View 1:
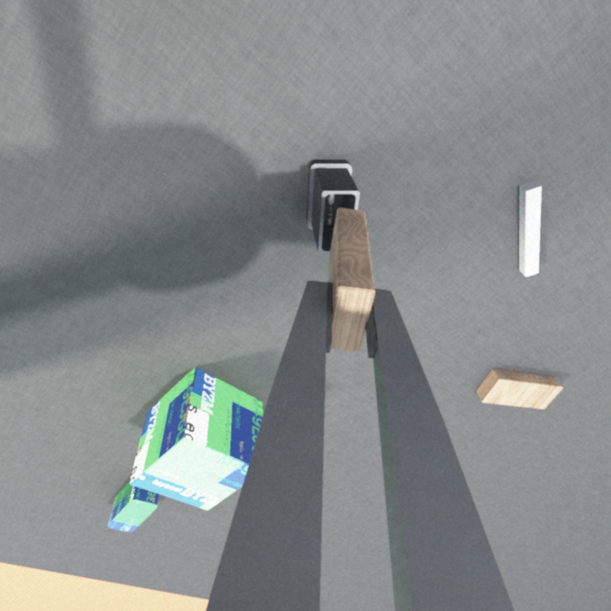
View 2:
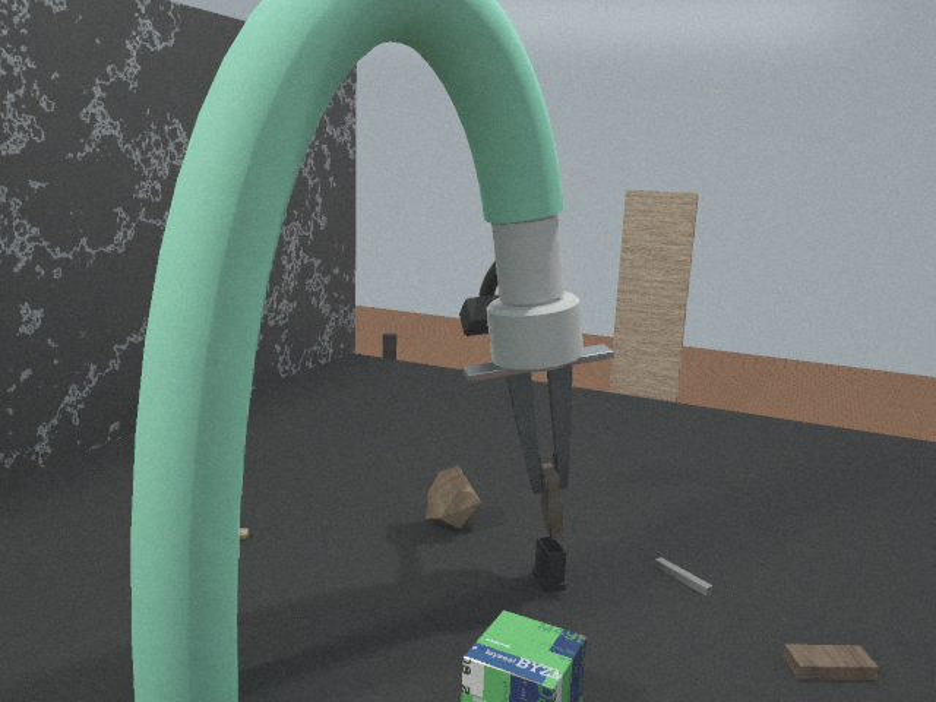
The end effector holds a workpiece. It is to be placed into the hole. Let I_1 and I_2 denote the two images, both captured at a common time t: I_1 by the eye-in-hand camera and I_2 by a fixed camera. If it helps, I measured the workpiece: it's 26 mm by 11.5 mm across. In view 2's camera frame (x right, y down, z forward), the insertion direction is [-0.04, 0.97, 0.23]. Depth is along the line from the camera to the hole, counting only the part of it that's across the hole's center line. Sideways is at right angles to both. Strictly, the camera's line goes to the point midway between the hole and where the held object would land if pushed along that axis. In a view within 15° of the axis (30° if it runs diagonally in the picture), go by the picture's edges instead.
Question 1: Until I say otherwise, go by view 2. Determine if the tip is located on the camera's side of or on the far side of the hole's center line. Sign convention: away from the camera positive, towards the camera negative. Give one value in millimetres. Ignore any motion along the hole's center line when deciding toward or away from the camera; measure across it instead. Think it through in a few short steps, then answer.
View 2: tip at x=553, y=530, hole at x=551, y=544
View 1: tip at x=346, y=236, hole at x=338, y=223
Let g be the gap along the axis, d the offset away from view 2's camera, and s the offset to the right in view 2
s ≈ 1.3 mm
In view 2 it looks 11.3 mm out along the axis: 0.89 g + 0.46 d = 11.3
In view 1 it looks 6.3 mm out along the axis: 0.48 g - 0.62 d + 0.62 s = 6.3
Solving: g = 12.3 mm, d = 0.7 mm
Answer: 0.7
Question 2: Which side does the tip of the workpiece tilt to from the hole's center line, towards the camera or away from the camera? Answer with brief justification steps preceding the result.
If it were straight, the workpiece would be seen about 64° from end-on
It's seen about 60° from end-on
Its back end leans 64 - 60 = 4° towards the camera, so its tip points away from the camera
Answer: Away
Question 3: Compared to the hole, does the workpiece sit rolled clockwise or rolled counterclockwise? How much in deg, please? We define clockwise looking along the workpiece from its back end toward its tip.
4° clockwise
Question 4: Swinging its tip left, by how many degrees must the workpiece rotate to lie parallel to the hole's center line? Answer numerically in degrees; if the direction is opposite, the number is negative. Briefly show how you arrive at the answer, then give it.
Tip at x=553, y=530
50 mm back along its center line: x=548, y=477
If it were straight, that would be at x=557, y=475
The difference has a component of 8.7 px left
At about 1.21 px/mm, that's 8.7 / 1.21 = 7.2 mm
Its back end leans asin(7.2 / 50) = 8° that way, so its tip points right
Answer: 8
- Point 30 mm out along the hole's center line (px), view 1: x=350, y=258
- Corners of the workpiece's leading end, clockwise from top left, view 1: x=338, y=208, x=363, y=211, x=353, y=262, x=330, y=260
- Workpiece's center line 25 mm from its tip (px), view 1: x=347, y=268
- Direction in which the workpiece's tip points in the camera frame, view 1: [0.06, -0.61, 0.79]
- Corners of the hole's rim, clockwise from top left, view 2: x=538, y=537, x=553, y=536, x=564, y=551, x=549, y=553
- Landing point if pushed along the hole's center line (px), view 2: x=552, y=544
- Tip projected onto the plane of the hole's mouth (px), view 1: x=341, y=223
